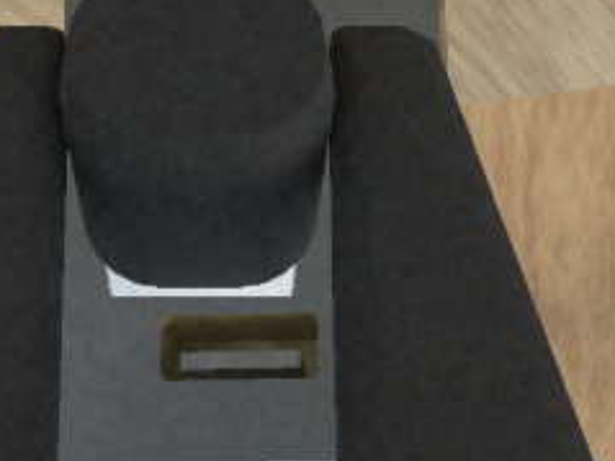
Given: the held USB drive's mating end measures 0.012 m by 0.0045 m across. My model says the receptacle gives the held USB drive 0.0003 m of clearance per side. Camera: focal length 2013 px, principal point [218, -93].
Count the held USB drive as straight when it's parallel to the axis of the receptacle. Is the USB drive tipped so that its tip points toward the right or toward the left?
Its tip points toward the left.
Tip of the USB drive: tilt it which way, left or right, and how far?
5° to the right
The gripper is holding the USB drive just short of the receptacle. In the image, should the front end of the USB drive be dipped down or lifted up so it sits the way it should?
up
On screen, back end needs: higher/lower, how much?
Lower, 3°
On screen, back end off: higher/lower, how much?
Higher, 3°
